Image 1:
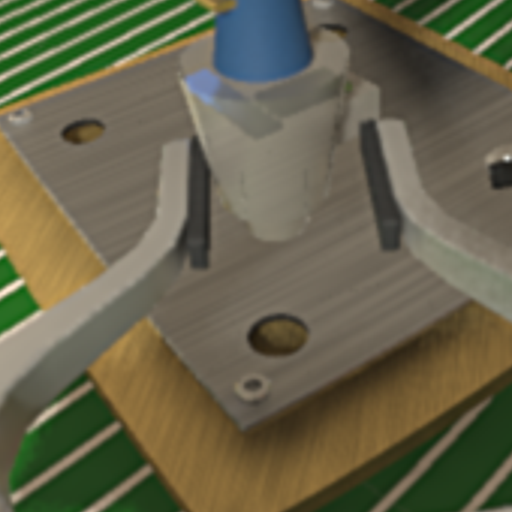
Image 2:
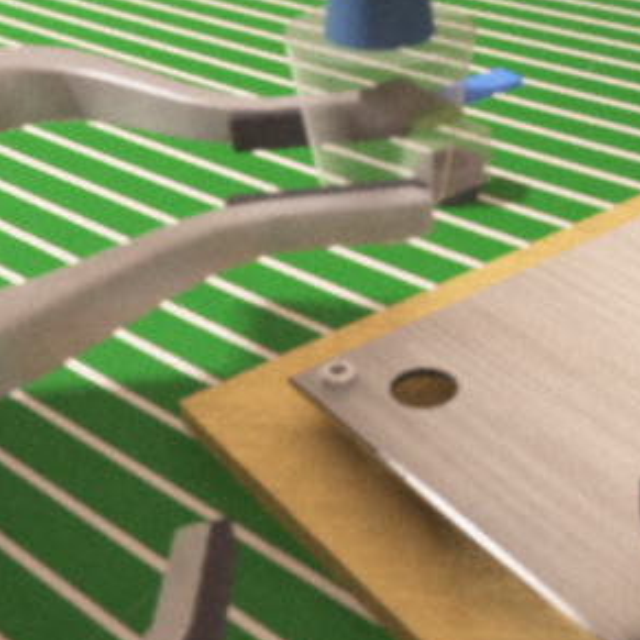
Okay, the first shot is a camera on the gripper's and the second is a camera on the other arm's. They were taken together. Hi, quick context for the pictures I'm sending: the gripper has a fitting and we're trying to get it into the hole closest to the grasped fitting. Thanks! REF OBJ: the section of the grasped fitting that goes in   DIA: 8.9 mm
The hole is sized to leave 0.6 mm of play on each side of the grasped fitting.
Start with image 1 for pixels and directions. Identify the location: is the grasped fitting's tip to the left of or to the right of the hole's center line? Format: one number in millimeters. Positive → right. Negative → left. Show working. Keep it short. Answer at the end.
Bottom at [277, 223], hole at [278, 335]
Gap along the axis ≈ 27.4 mm
Pushed straight in, it lands at [290, 352]
Its miss has a component of 10.5 px right
Scale that way ≈ 6.17 px/mm
Offset = 10.5 / 6.17 = 1.7 mm
So: 1.7
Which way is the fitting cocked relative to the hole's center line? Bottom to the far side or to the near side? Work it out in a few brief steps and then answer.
If it were straight, the fitting would be seen about 51° from end-on
It's seen about 53° from end-on
Its upper end leans 53 - 51 = 2° to the far side, so its bottom points to the near side
So: Near side
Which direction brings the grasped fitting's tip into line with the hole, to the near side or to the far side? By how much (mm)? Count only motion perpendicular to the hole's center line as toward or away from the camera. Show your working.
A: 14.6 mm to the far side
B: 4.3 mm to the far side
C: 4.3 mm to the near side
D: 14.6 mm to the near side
Image 1: bottom at [277, 223], hole at [278, 335]
Image 2: bottom at [384, 229], hole at [424, 387]
Let g be the gap along the axis, d the offset away from image 1's camera, and s the offset to the right in image 1
s ≈ 1.7 mm
In image 1 it looks 16.0 mm out along the axis: 0.7 g + 0.72 d - 0.01 s = 16.0
In image 2 it looks -4.1 mm across the axis (right is positive): 0.99 d + 0.11 s = -4.1
Solving: g = 27.3 mm, d = -4.3 mm
So: B
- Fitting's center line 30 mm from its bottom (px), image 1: [261, 35]
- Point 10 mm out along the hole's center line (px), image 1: [273, 291]
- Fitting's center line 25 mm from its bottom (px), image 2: [379, 45]
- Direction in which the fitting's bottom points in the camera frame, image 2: [0.03, 0.82, 0.57]
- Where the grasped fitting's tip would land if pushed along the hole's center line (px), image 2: [395, 398]
